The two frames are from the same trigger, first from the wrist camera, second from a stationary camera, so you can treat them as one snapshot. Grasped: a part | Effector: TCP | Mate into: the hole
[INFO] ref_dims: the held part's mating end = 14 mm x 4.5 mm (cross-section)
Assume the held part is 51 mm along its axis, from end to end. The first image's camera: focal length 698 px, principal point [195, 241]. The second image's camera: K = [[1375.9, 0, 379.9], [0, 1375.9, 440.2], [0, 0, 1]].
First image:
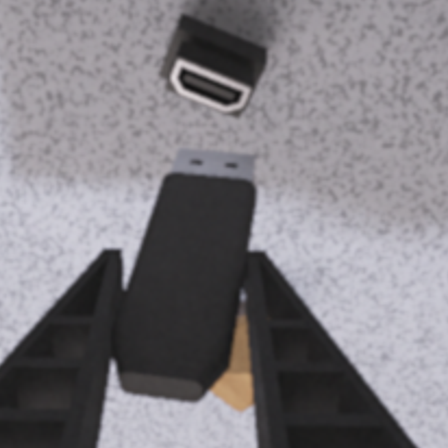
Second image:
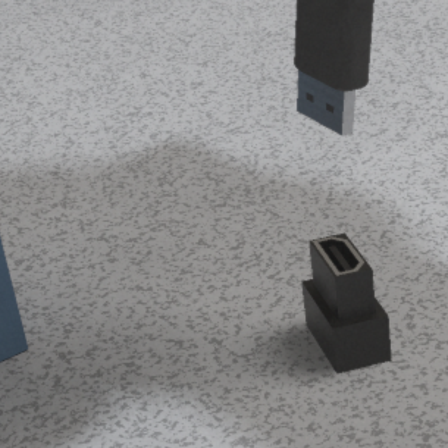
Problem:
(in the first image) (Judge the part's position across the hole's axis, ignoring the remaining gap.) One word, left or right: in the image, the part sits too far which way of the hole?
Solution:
right
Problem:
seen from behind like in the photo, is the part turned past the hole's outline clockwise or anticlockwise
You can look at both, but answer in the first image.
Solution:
anticlockwise
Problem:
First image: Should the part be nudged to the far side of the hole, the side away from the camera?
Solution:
No
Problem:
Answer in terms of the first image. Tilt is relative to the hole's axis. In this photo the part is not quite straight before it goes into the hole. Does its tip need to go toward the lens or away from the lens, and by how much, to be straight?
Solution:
Away from the lens, 7°
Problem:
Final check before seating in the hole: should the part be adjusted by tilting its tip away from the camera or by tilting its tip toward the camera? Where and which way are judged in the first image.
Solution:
It should be adjusted by tilting its tip 7° away from the camera.
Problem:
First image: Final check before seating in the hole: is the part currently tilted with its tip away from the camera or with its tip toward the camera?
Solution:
It is tilted with its tip 7° toward the camera.
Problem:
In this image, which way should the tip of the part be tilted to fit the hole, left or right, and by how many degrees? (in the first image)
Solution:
Left, 4 degrees
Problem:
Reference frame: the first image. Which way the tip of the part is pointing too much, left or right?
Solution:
It points too much to the right.
